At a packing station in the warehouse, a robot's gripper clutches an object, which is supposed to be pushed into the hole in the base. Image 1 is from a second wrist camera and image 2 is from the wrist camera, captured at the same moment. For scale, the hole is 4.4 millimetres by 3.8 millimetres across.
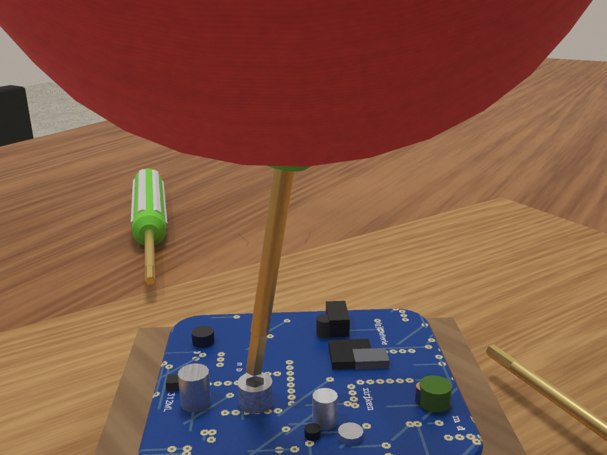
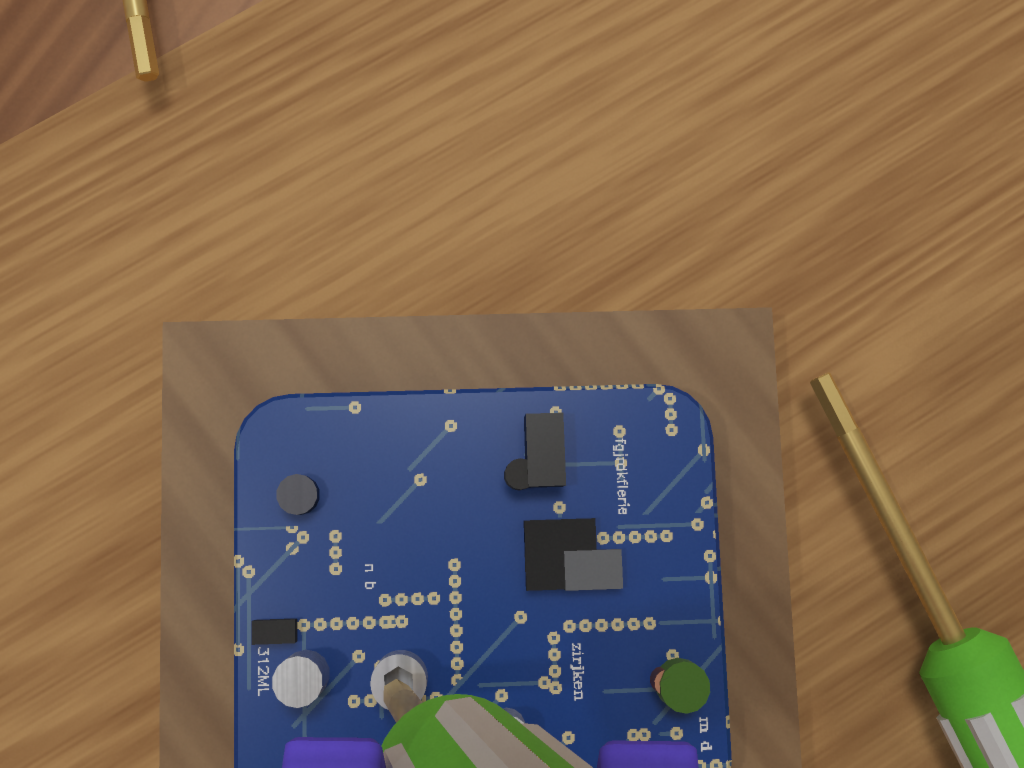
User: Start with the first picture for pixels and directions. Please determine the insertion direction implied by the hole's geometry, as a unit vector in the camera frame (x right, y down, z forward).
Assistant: [0.01, 0.93, 0.38]

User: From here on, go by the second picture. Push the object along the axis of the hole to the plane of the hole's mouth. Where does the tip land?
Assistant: (397, 689)

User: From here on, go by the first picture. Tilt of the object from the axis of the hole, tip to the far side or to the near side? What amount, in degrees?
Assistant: Far side, 1°

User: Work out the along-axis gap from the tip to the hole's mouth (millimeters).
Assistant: 3 mm

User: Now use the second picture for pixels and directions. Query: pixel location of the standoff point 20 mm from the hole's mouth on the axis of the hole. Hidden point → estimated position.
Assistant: (388, 707)

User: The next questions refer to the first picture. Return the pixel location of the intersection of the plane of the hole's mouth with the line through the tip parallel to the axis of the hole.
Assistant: (254, 384)

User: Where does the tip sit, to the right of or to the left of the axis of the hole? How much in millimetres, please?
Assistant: 0 mm

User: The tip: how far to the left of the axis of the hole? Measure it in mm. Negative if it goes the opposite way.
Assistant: 0

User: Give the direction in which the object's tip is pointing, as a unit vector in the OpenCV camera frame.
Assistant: [-0.15, 0.92, 0.37]

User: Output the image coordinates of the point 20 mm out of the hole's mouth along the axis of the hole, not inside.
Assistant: (251, 300)

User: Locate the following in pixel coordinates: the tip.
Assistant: (253, 371)

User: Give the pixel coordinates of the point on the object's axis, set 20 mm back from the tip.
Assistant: (266, 289)

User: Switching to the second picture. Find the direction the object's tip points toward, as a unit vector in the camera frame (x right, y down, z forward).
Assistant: [-0.20, 0.12, 0.97]

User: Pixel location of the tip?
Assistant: (396, 693)

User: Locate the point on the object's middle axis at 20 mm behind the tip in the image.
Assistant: (414, 719)

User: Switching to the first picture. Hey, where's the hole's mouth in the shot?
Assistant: (254, 381)

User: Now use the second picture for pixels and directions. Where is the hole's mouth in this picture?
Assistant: (398, 683)

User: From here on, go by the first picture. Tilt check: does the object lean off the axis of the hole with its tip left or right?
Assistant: Left

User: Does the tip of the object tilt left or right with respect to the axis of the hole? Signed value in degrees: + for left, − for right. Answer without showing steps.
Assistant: 9

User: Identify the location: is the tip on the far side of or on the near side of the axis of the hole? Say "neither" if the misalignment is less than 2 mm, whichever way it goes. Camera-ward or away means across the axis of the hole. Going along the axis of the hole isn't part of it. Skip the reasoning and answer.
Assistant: neither

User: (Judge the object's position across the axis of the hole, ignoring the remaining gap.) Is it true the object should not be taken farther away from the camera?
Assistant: No

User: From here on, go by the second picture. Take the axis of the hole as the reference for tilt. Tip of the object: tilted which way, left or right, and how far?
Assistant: 9° to the left

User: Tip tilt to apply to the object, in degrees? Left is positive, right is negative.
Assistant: -9°

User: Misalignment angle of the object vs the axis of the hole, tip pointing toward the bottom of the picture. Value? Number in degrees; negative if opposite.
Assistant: 0
